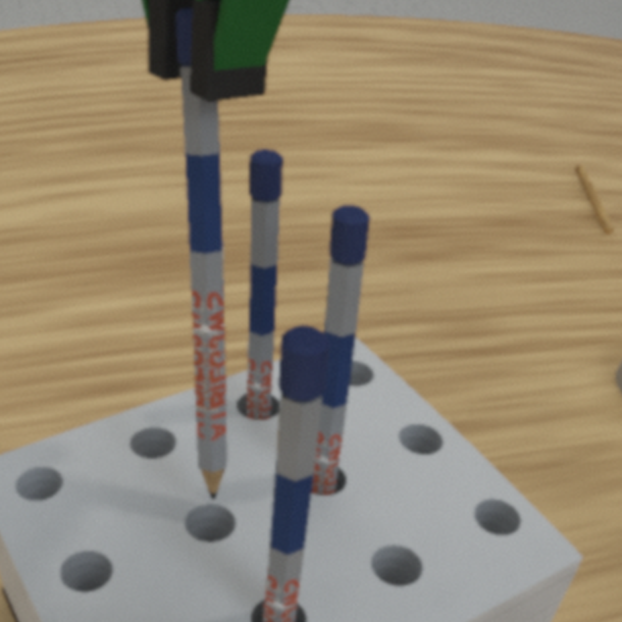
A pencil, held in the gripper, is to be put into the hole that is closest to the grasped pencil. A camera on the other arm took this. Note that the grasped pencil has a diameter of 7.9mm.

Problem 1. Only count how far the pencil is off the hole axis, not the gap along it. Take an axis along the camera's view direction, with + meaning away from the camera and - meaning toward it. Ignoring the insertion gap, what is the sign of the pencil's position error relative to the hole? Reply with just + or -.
+

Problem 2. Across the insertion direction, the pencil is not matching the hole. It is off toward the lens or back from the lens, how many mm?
Back from the lens, 3.0 mm.

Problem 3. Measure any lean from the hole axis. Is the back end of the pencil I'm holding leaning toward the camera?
No.

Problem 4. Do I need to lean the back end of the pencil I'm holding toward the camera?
Yes.

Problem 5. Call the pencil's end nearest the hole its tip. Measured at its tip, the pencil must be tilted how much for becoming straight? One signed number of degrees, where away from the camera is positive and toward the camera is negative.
+10.9°
